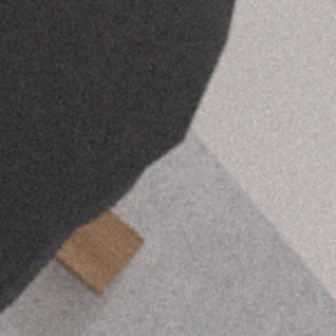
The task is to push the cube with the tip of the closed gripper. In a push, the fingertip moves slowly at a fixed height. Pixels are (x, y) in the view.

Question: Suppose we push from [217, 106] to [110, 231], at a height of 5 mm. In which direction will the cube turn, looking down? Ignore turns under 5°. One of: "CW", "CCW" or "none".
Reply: none
